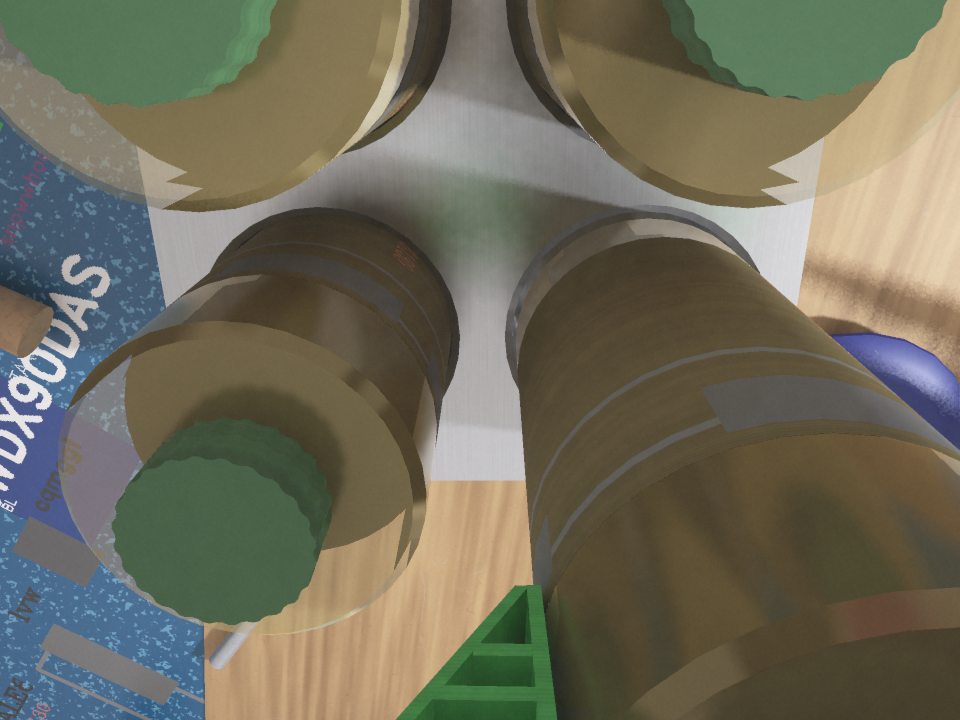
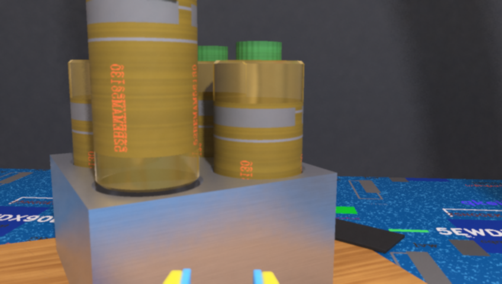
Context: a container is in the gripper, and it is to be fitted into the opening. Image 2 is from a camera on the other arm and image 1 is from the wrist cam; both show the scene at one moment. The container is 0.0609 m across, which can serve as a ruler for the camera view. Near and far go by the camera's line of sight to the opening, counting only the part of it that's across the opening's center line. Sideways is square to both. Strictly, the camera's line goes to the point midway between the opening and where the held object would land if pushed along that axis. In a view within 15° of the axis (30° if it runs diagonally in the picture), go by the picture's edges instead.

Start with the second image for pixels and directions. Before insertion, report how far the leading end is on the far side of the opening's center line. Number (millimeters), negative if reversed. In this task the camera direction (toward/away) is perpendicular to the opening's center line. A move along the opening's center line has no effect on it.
-0.1

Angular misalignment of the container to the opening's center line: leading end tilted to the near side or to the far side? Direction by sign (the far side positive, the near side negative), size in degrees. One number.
0
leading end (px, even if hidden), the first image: (637,338)
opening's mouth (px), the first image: (636,336)
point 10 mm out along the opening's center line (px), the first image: (643,351)
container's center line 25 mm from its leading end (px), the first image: (657,379)
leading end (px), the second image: (148,179)
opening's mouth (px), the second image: (148,181)
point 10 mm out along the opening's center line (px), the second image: (148,165)
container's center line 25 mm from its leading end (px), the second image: (147,138)
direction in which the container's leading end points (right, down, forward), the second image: [-0.01, 0.99, 0.17]
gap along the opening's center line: 1.3 mm
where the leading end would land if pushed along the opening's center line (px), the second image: (149,181)
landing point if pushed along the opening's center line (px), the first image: (636,336)
